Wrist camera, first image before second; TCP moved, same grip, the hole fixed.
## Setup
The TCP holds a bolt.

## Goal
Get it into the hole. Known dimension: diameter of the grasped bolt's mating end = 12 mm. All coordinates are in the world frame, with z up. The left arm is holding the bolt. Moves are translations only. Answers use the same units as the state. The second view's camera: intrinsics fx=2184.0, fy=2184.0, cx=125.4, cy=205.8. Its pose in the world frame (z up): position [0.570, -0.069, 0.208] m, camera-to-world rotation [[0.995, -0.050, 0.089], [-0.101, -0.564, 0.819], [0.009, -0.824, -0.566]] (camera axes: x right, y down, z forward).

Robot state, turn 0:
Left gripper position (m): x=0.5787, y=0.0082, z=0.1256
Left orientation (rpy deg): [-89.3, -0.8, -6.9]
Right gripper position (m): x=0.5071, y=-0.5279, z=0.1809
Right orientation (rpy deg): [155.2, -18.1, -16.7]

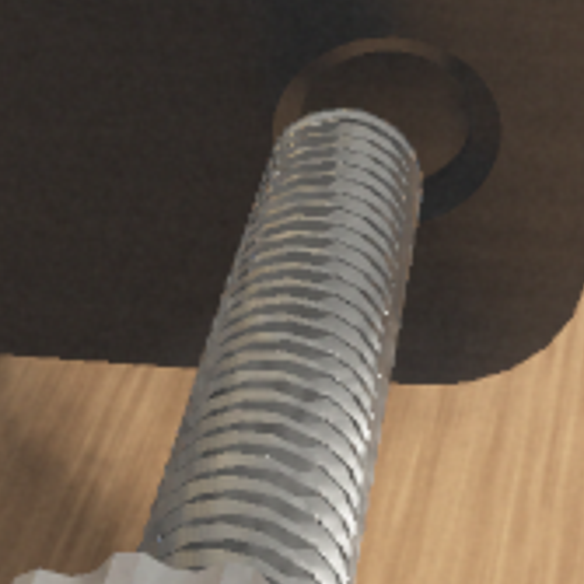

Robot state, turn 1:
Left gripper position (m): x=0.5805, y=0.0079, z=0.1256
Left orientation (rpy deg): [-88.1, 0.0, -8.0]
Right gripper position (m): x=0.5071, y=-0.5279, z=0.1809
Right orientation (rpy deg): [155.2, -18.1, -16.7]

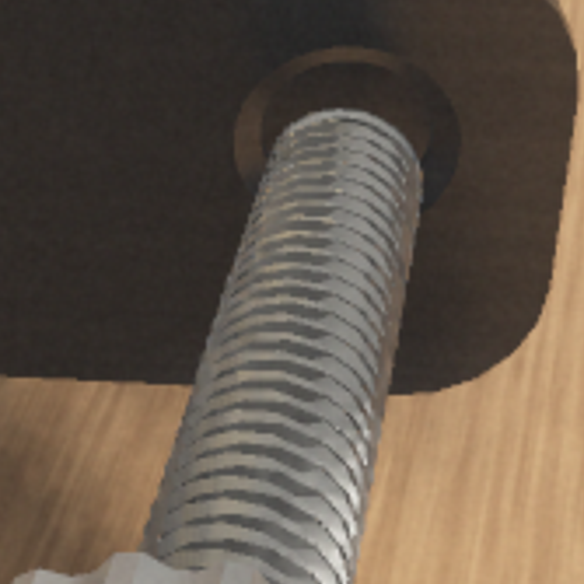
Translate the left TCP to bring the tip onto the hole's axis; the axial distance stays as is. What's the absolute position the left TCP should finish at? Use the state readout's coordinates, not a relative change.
x=0.5807, y=0.0079, z=0.1256
